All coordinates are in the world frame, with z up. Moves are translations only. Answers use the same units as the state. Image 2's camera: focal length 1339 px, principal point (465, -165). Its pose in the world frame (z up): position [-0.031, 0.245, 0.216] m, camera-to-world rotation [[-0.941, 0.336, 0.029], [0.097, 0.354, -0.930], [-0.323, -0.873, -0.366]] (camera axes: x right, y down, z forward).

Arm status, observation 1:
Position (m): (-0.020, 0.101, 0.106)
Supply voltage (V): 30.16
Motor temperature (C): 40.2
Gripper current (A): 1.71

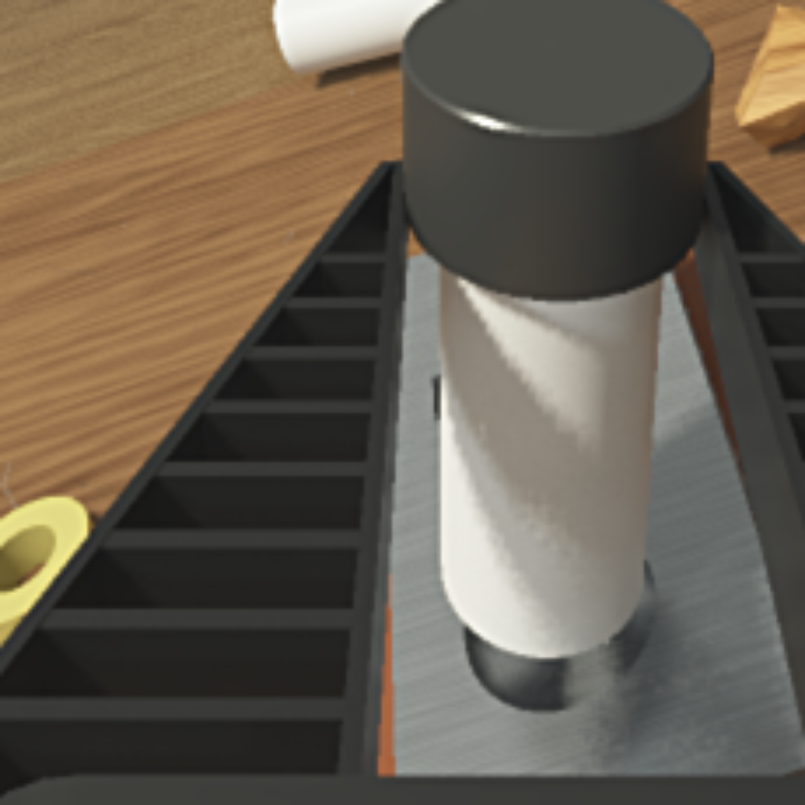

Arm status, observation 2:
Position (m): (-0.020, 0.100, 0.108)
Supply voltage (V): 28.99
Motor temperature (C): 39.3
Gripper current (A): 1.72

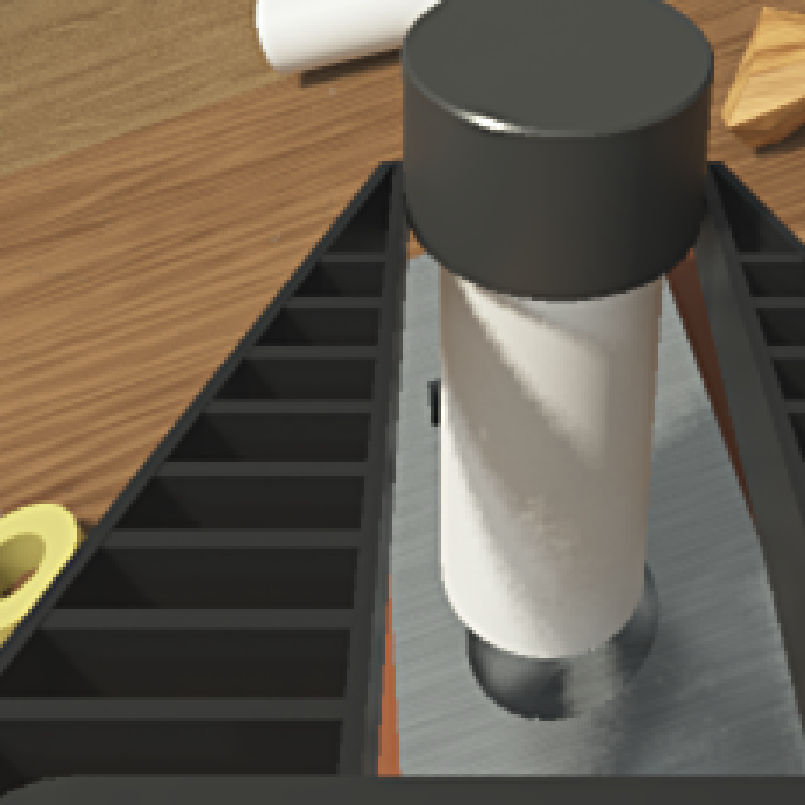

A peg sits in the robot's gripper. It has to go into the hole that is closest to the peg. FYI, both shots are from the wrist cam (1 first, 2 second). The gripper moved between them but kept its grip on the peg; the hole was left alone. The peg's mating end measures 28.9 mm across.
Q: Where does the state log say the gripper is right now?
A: (-0.020, 0.100, 0.108)

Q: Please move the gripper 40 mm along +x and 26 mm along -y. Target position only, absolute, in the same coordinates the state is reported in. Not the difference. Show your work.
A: Now at (-0.020, 0.100, 0.108)
Move by (0.040, -0.026, 0.000)
x: -0.020 + 0.040 = 0.020
y: 0.100 - 0.026 = 0.074
z: 0.108 + 0.000 = 0.108
So: (0.020, 0.074, 0.108)

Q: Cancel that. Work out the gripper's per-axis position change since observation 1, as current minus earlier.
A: (0.000, -0.001, 0.002)
